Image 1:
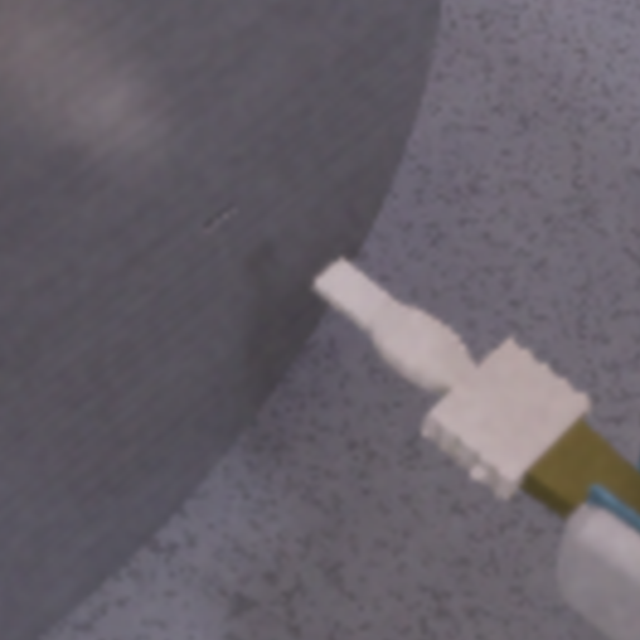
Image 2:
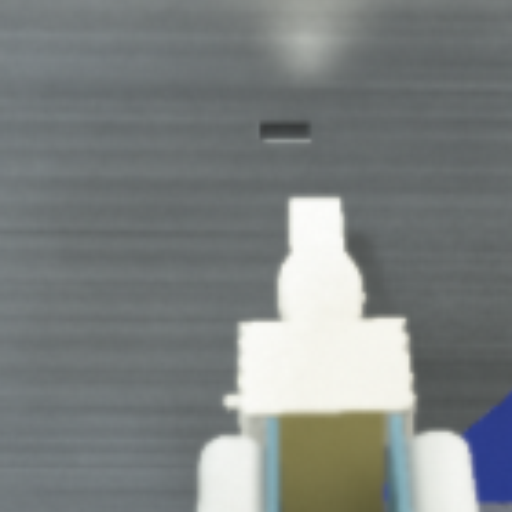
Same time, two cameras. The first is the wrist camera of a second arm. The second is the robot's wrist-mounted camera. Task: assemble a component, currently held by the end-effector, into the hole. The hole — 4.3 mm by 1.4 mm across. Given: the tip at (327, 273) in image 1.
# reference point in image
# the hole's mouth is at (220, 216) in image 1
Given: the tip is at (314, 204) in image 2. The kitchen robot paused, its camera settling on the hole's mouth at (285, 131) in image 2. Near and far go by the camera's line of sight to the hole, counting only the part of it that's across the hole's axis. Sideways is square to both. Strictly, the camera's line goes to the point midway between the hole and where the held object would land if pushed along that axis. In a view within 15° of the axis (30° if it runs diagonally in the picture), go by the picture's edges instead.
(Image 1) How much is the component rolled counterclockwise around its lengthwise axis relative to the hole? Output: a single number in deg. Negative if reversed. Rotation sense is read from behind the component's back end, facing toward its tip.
+2

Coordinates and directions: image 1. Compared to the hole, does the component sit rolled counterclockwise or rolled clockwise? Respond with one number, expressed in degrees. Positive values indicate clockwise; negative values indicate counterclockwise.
-2

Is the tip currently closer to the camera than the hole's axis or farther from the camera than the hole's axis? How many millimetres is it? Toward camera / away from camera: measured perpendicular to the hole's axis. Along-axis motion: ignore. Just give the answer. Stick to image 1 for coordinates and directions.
Farther, 1.4 mm

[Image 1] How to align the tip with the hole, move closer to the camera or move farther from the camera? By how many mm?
Closer, 1.4 mm

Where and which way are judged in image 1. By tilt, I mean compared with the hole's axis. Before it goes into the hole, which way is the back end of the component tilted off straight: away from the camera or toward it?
The back end is tilted 4° away from the camera.

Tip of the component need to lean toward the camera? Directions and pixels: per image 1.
No
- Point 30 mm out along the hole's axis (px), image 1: (455, 394)
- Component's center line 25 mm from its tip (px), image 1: (531, 437)
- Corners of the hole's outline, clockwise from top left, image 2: (259, 123), (310, 123), (309, 139), (259, 138)
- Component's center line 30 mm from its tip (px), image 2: (329, 457)
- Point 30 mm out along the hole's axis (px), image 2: (288, 326)
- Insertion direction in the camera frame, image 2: [-0.01, -0.70, 0.72]
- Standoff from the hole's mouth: 12.1 mm
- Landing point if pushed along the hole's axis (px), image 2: (311, 133)
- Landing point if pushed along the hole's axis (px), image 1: (236, 204)

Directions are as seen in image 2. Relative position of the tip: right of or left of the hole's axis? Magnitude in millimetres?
Right, 2.3 mm

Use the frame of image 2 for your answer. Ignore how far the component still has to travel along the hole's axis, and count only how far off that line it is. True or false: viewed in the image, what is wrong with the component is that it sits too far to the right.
True
